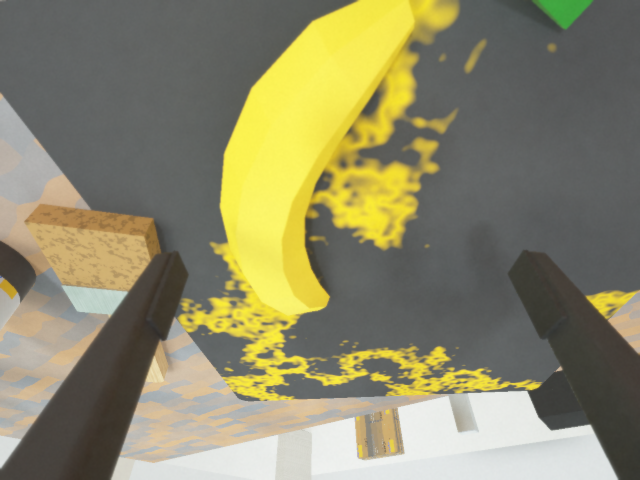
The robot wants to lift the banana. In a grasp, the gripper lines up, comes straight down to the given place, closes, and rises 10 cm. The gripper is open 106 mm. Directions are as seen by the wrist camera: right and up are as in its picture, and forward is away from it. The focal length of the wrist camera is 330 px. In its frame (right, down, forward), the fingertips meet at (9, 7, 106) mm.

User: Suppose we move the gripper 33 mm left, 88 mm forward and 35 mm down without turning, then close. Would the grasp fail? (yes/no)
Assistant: yes
